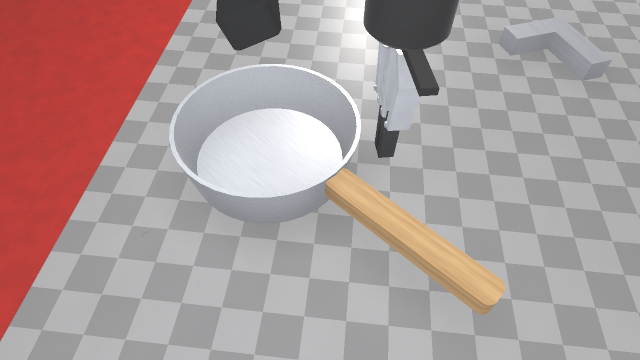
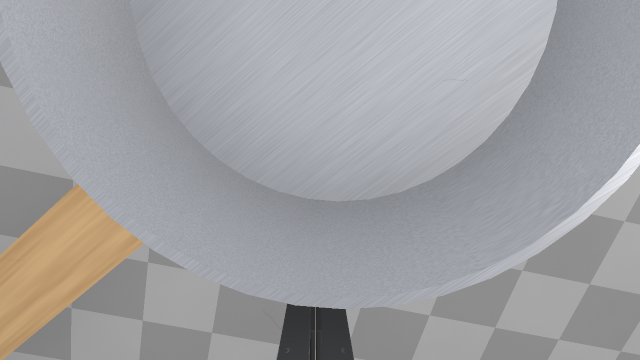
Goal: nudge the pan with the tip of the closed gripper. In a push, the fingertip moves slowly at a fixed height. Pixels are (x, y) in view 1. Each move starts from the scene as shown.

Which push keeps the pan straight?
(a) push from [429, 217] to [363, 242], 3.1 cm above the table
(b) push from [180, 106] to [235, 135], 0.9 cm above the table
(b)

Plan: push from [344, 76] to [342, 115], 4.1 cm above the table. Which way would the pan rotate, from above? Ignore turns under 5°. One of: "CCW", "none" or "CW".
CW

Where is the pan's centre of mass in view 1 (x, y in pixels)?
[276, 153]

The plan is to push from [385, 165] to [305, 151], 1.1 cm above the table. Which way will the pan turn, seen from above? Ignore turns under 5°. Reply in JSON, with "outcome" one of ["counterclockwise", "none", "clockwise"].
{"outcome": "counterclockwise"}

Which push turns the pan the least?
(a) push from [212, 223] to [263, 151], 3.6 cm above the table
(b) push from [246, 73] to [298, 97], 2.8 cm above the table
(a)
